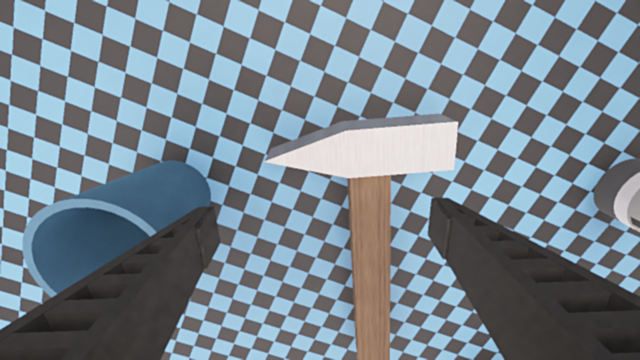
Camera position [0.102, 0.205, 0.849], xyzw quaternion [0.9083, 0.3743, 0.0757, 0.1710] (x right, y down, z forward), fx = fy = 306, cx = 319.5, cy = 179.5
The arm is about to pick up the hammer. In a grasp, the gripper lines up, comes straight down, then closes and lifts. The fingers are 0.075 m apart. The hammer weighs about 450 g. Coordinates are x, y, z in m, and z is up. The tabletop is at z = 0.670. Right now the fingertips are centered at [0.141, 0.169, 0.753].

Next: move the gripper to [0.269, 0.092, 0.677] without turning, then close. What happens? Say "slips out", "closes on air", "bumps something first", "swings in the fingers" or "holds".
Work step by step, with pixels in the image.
Open fingertips: [319, 341] and [417, 338]
Their height above the table: 0.007 m
Way in: clear.
The fingers overlap it by 0.012 m from their tips.
Width at the pads: 0.023 m
Once gripped, the pads press on it head-on.
Weight: about 450 g
Center of mass: [373, 160], 0.145 m horizontally from the middle of where it's gripped
That's more twist than the pads can resist.
Answer: swings in the fingers

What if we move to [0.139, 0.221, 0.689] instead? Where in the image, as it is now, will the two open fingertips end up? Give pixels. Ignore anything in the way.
[317, 95] and [465, 89]

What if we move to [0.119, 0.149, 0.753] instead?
[133, 221] and [345, 213]

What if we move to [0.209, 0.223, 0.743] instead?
[445, 232] and [633, 224]

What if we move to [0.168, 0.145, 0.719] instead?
[251, 254] and [400, 248]

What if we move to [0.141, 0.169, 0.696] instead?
[250, 170] and [392, 165]

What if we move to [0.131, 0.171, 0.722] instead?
[222, 173] and [393, 166]

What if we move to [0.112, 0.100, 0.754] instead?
[48, 291] and [242, 284]
